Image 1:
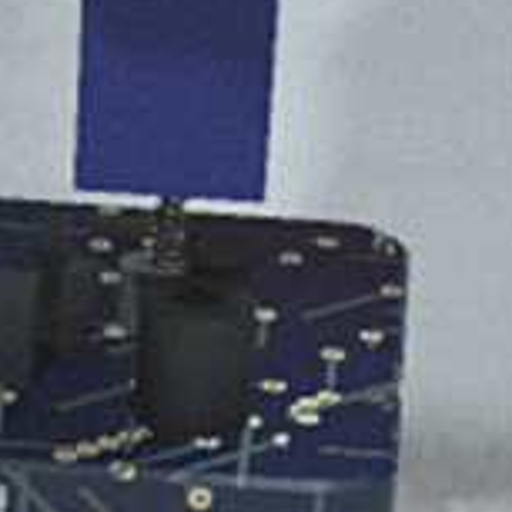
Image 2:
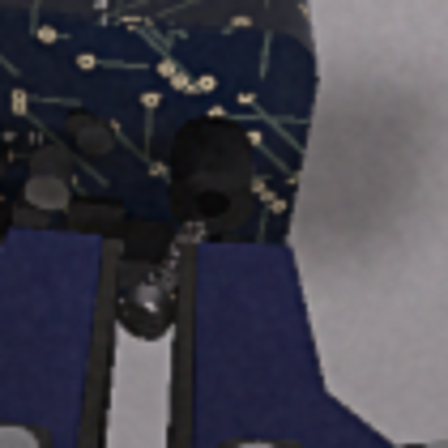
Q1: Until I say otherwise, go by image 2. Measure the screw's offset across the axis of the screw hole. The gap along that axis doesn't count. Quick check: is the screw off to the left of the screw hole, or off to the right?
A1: It's off to the left.
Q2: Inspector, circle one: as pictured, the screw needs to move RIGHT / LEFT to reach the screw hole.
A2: Right
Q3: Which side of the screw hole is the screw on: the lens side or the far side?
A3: the far side
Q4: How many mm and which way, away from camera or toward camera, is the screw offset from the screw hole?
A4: 3 mm away from the camera.
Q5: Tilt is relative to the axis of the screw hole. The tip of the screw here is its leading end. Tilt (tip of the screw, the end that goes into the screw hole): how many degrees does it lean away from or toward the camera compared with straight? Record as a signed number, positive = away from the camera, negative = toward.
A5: 5°
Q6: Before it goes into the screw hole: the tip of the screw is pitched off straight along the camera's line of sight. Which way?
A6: Away from the lens
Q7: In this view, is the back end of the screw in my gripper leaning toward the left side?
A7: Yes
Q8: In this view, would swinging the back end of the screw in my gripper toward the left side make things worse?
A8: Yes
